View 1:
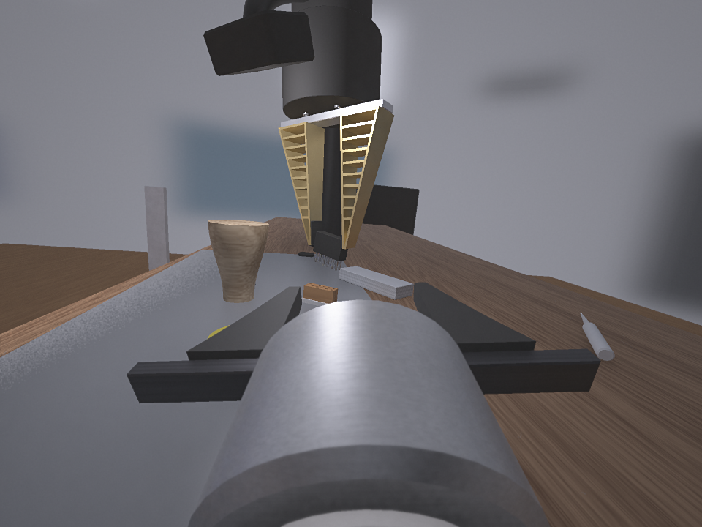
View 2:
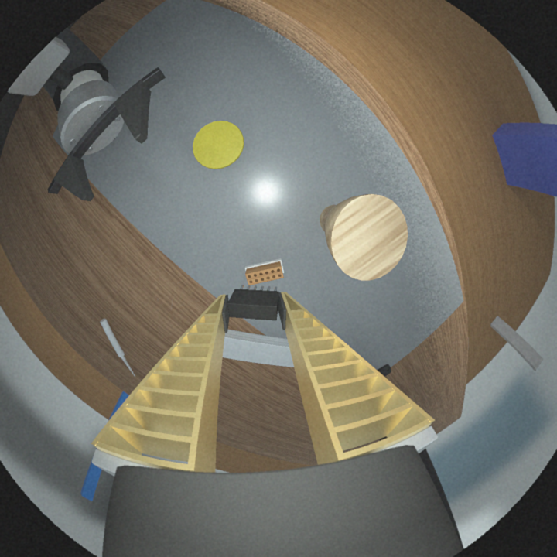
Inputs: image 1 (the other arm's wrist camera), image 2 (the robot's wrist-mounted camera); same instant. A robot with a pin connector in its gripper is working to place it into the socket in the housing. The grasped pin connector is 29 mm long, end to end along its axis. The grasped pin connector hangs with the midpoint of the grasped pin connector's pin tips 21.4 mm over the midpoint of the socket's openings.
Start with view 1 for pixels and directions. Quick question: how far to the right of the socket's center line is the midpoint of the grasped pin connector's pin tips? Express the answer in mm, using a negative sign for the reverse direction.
+4.2
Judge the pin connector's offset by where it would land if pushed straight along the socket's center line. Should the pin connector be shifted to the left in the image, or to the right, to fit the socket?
It should be shifted to the left.
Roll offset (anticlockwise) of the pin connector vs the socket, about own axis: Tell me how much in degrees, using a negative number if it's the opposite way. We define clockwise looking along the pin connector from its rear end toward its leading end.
-13
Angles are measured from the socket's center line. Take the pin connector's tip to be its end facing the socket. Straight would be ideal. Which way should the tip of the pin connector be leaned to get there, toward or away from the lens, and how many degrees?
Toward the lens, 3°
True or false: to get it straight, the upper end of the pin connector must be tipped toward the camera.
False
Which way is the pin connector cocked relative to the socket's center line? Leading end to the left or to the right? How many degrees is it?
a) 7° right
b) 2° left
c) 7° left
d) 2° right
c
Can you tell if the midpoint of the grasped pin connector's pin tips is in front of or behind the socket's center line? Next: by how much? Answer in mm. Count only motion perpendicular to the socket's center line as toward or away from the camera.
In front, 1.3 mm
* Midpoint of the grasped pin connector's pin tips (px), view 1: (326, 265)
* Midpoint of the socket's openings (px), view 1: (321, 286)
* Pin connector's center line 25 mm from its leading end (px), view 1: (332, 240)
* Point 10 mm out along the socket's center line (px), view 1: (321, 276)
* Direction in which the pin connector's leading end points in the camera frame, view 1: [-0.21, 0.95, 0.24]
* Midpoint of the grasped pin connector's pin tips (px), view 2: (259, 289)
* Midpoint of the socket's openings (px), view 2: (264, 276)
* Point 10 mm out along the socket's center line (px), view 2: (264, 281)
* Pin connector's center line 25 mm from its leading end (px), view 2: (253, 308)
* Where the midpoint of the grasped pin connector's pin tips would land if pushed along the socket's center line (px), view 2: (259, 278)
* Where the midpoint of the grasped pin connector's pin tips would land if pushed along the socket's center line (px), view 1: (325, 287)
